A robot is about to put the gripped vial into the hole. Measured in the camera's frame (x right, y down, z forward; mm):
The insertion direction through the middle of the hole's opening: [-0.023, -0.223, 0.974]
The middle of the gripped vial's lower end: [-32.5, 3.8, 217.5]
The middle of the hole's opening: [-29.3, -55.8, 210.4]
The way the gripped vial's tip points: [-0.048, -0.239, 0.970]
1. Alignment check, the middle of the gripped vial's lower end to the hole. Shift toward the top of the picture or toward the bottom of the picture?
up

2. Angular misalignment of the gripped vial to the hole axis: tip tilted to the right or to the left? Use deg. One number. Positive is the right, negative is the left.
-1

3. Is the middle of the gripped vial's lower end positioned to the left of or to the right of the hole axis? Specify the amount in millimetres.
left, 3.3 mm

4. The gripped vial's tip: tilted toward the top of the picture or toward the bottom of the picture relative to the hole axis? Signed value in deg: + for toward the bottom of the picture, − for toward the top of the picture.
-1
